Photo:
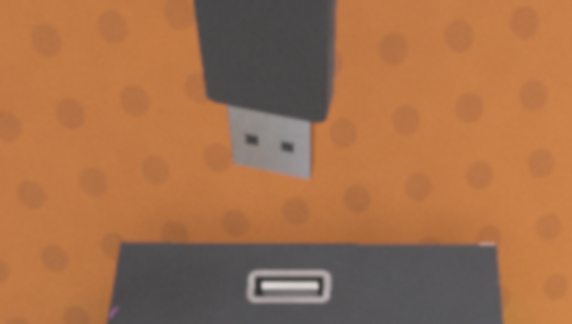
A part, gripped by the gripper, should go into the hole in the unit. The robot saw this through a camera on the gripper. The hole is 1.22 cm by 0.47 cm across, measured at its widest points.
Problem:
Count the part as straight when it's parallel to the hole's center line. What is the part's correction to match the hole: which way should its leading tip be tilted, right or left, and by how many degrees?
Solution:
Right, 5 degrees

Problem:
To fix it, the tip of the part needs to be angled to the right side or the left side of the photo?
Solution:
It needs to be angled to the right side.

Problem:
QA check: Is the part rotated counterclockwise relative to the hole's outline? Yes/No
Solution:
No

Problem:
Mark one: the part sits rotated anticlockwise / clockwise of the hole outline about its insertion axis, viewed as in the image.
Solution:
clockwise

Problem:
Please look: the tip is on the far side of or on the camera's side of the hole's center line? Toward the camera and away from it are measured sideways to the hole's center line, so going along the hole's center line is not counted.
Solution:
Far side

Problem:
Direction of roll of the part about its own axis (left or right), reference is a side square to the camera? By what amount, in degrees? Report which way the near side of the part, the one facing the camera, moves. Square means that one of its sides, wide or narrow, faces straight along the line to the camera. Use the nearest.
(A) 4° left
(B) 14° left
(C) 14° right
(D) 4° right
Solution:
B

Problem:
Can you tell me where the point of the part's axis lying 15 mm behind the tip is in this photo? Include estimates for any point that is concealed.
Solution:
(270, 78)

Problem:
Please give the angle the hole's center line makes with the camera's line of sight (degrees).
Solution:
39

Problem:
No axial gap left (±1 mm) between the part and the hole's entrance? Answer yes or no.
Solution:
No

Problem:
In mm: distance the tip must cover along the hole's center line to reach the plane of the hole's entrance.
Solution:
22.8 mm

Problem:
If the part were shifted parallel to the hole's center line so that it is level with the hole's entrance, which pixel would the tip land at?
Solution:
(291, 260)
